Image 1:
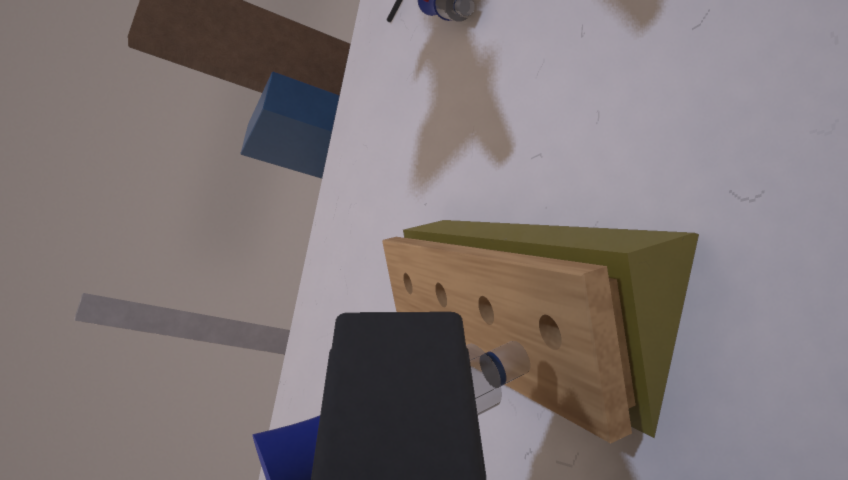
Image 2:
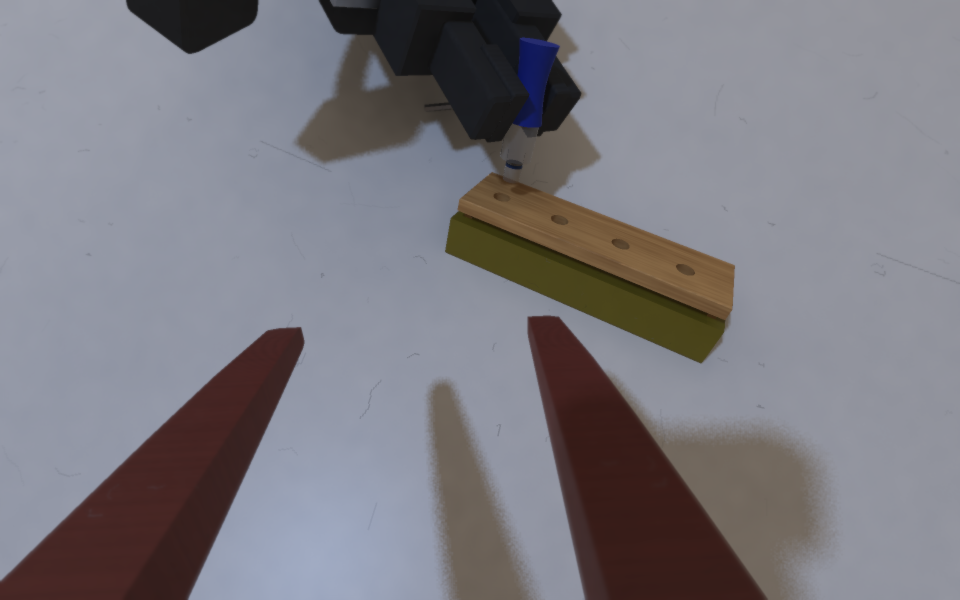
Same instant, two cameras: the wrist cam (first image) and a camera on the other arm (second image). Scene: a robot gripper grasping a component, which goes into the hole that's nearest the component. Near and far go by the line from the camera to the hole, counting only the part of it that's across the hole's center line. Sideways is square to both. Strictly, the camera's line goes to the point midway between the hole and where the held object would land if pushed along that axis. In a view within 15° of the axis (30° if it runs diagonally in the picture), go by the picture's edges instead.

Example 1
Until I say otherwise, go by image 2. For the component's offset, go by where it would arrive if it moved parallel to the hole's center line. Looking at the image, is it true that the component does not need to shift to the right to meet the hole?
Yes
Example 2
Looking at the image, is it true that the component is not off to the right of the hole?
No
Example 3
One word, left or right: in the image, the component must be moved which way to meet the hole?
left
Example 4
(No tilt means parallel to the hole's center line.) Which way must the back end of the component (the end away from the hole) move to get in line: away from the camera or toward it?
Toward it
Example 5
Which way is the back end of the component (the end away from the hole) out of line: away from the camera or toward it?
Away from the camera
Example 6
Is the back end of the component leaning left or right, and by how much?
Left, 2°
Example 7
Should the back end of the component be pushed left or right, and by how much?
Right, 2°
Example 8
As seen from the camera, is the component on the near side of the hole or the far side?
far
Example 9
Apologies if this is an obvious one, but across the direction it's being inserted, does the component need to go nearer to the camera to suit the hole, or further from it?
nearer
